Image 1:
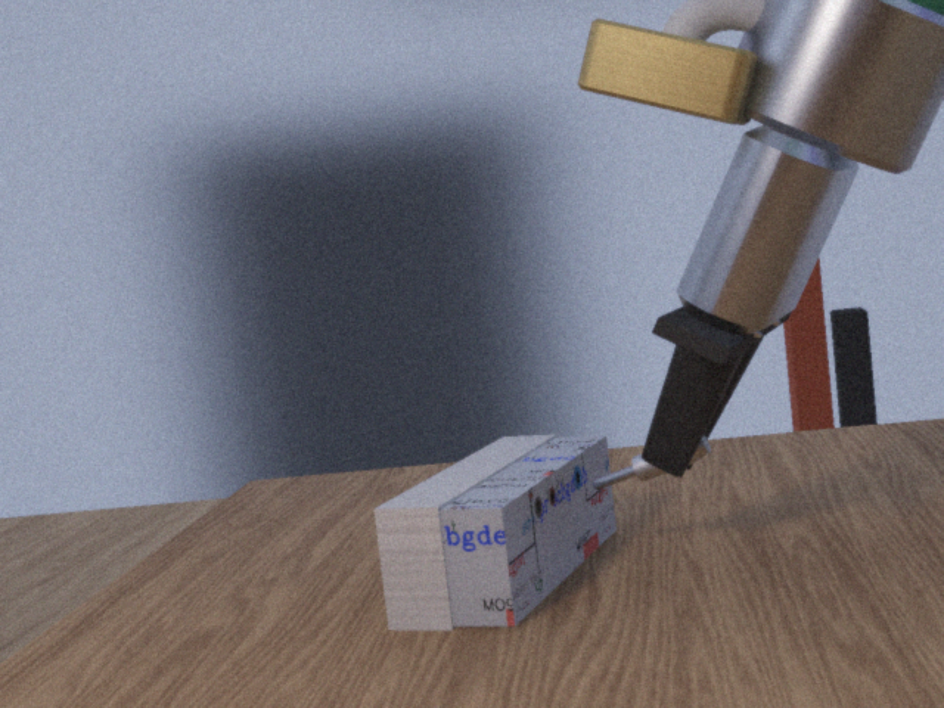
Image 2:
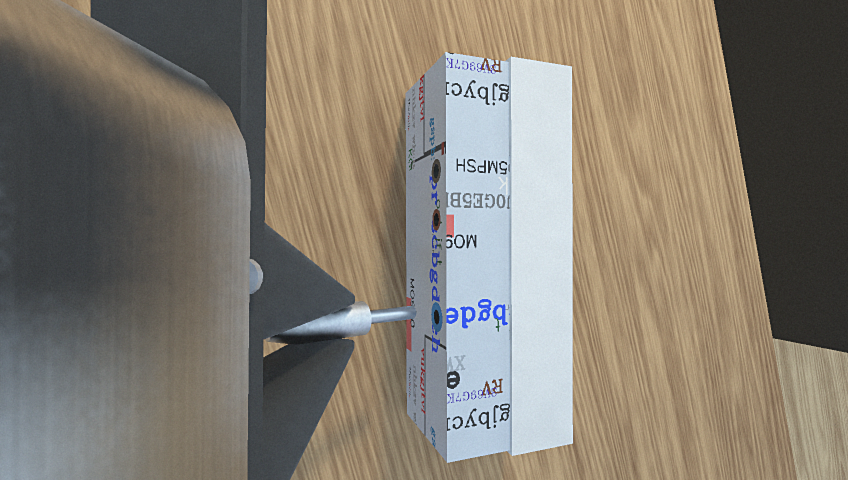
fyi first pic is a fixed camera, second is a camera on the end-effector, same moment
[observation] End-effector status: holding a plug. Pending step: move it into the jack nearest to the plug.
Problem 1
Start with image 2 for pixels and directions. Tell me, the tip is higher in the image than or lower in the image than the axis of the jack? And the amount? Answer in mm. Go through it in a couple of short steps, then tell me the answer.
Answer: Tip at (413, 312), jack at (436, 317)
Gap along the axis ≈ 6.5 mm
Pushed straight in, it lands at (433, 310)
Its miss has a component of 6.4 px up in the image
Scale that way ≈ 3.26 px/mm
Offset = 6.4 / 3.26 = 2.0 mm
=> higher, 2.0 mm

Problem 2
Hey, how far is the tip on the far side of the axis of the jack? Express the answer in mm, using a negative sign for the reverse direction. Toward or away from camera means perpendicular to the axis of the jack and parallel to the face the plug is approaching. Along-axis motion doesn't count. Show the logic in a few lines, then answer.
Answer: Image 2: tip at (413, 312), jack at (436, 317)
Image 1: tip at (594, 485), jack at (577, 477)
Let g be the gap along the axis, d the offset away from image 2's camera, and s the offset downward in image 2
s ≈ -2.0 mm
In image 2 it looks 7.0 mm out along the axis: 0.93 g + 0.37 d = 7.0
In image 1 it looks 3.0 mm across the axis (down is positive): 0.92 d - 0.38 s = 3.0
Solving: g = 6.6 mm, d = 2.4 mm
=> 2.4

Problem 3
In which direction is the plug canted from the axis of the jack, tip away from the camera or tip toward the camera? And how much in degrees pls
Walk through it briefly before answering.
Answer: If it were straight, the plug would be seen about 71° from end-on
It's seen about 54° from end-on
Its back end leans 71 - 54 = 17° toward the camera, so its tip points away from the camera
=> away, 17 degrees

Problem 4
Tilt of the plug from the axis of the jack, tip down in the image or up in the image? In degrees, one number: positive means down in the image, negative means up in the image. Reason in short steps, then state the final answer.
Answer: Tip at (413, 312)
30 mm back along its center line: (323, 322)
If it were straight, that would be at (314, 318)
The difference has a component of 4.5 px down in the image
At about 3.68 px/mm, that's 4.5 / 3.68 = 1.2 mm
Its back end leans asin(1.2 / 30) = 2° that way, so its tip points up in the image
=> -2
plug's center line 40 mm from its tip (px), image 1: (694, 448)
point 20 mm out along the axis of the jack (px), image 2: (373, 321)
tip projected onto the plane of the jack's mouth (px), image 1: (577, 486)
